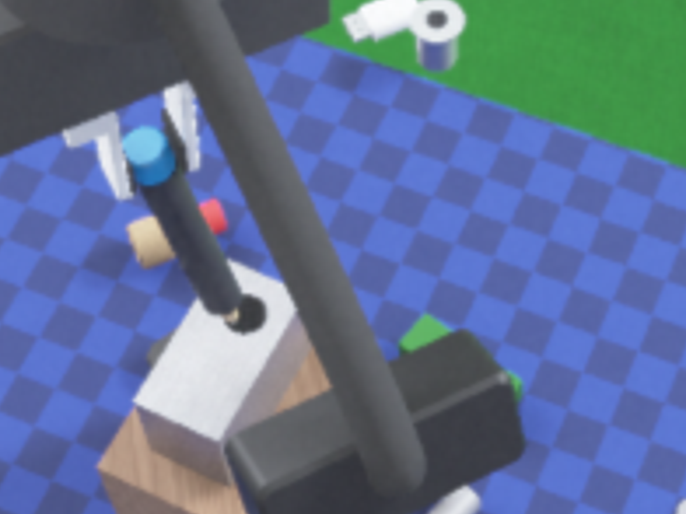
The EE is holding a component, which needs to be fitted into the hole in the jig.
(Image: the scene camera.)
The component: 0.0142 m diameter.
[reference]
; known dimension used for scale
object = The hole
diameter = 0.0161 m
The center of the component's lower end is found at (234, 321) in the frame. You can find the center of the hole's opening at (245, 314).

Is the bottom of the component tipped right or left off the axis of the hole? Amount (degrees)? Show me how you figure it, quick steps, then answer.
Bottom at (234, 321)
50 mm back along its center line: (197, 251)
If it were straight, that would be at (220, 252)
The difference has a component of 21.6 px left
At about 3.16 px/mm, that's 21.6 / 3.16 = 6.8 mm
Its top leans asin(6.8 / 50) = 8° that way, so its bottom points right
Answer: Right, 8°

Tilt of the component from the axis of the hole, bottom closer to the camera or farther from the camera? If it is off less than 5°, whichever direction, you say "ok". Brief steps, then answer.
Bottom at (234, 321)
50 mm back along its center line: (197, 251)
If it were straight, that would be at (220, 252)
The difference has a component of 5.9 px farther from the camera
At about 2.72 px/mm, that's 5.9 / 2.72 = 2.2 mm
Its top leans asin(2.2 / 50) = 3° that way, so its bottom points closer to the camera
Answer: ok

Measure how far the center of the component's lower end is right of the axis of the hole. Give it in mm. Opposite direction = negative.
-4.2

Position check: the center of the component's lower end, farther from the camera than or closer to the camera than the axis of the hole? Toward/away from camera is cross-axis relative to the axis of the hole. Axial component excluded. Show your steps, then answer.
Bottom at (234, 321), hole at (245, 314)
Gap along the axis ≈ 15.9 mm
Pushed straight in, it lands at (238, 342)
Its miss has a component of 25.9 px closer to the camera
Scale that way ≈ 2.54 px/mm
Offset = 25.9 / 2.54 = 10.2 mm
Answer: Closer

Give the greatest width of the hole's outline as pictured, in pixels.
46 px

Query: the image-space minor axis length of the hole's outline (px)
40 px

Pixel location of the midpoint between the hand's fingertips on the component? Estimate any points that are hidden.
(150, 165)

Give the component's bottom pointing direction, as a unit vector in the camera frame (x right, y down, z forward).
[0.14, 0.53, 0.84]

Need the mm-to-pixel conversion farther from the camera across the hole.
2.5
